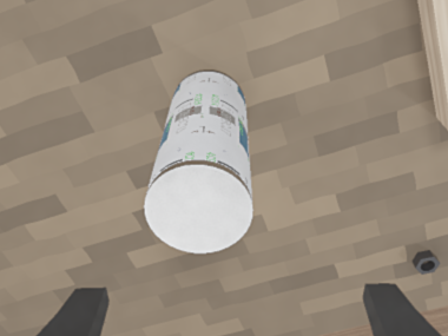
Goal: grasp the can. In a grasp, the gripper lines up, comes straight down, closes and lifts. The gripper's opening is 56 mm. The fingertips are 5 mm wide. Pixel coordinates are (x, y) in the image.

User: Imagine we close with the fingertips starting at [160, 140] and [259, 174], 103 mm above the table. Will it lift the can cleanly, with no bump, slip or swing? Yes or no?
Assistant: Yes
